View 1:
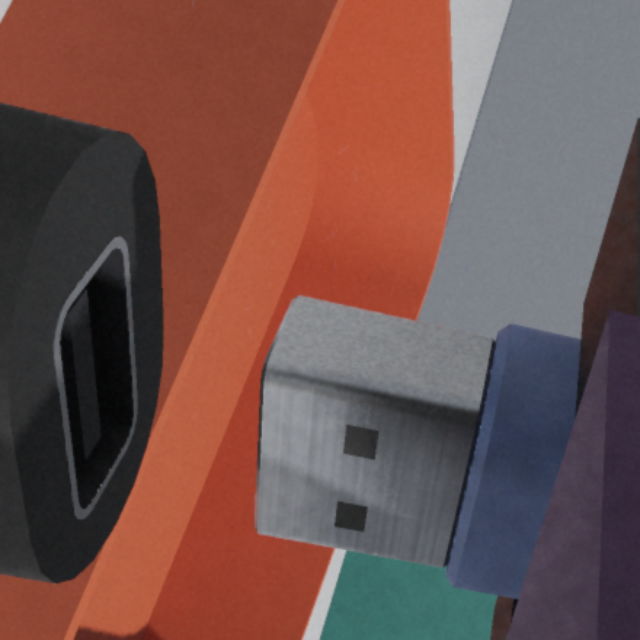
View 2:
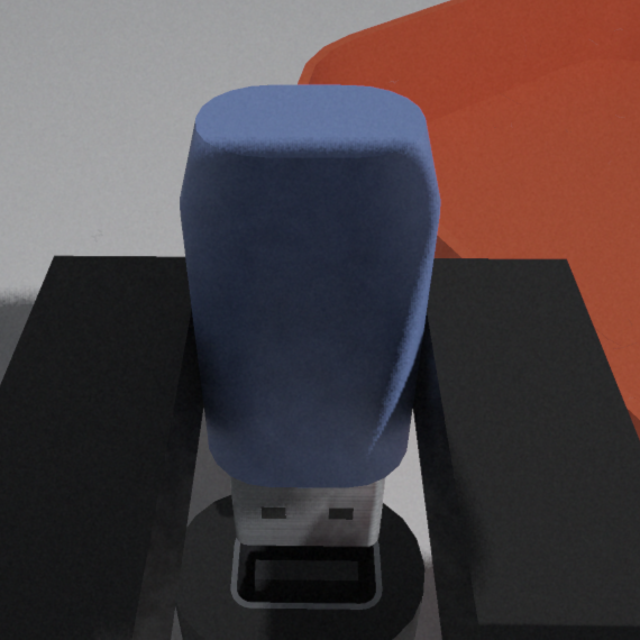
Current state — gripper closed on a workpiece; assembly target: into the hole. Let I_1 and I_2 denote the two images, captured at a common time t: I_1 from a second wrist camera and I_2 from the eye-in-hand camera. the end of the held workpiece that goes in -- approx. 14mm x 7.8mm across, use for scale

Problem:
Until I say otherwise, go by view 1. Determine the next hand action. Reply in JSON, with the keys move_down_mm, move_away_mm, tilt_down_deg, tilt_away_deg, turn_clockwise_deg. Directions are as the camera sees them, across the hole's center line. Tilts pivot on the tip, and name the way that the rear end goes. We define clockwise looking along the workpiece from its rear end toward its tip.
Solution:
{"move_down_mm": 0.0, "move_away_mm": -0.1, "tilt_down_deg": 0, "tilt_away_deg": 0, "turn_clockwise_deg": 0}
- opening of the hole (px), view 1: (100, 382)
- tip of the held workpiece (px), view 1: (274, 416)
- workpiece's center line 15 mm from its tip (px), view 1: (521, 466)
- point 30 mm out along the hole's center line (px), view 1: (601, 483)
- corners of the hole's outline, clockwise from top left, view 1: (121, 235), (134, 426), (80, 521), (55, 323)
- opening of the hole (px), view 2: (306, 566)
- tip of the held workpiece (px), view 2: (307, 512)
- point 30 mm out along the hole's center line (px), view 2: (307, 373)
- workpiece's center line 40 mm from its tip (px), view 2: (310, 164)
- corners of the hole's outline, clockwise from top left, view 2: (241, 531), (372, 532), (377, 604), (235, 602)
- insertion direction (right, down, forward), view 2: [0.00, 0.75, 0.66]
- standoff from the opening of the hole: 10 mm
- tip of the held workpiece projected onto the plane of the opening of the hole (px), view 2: (306, 565)
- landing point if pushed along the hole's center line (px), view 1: (101, 381)
